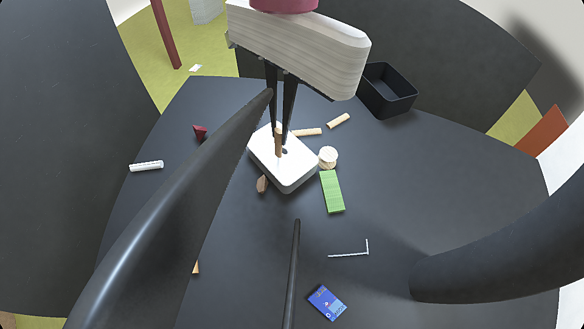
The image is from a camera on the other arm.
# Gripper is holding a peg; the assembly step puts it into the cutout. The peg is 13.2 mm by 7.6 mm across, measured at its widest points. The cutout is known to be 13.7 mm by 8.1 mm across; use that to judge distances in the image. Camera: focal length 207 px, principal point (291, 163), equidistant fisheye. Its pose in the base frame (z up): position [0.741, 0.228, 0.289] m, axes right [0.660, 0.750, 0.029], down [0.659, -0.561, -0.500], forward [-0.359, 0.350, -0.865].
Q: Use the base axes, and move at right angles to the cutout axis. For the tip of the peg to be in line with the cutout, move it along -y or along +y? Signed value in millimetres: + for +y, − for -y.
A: 12.6
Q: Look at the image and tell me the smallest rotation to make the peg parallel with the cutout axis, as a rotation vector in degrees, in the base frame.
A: [3, 0, 0]
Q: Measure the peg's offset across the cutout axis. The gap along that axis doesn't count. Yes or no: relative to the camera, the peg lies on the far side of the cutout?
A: No
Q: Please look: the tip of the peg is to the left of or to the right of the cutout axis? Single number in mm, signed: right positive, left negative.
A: -8.5
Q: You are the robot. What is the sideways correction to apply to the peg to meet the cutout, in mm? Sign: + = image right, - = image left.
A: +8.5 mm
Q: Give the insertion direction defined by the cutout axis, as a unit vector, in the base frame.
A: [0.00, 0.00, -1.00]
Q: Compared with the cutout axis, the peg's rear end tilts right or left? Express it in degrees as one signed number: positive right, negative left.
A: 2
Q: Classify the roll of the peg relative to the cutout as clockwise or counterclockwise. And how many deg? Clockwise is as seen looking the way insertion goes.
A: Unclear from this view: somewhere between 1° clockwise and 31° counterclockwise. I'd look again from closer, or from another side.
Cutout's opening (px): (283, 150)
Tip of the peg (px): (278, 154)
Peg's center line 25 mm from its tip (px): (278, 144)
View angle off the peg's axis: 34°
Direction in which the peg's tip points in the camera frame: [-0.06, 0.53, 0.85]
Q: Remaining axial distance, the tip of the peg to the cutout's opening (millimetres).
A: Can't tell exactly from this far: about 0 to 27 mm. A closer look would help.
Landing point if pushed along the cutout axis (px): (278, 156)
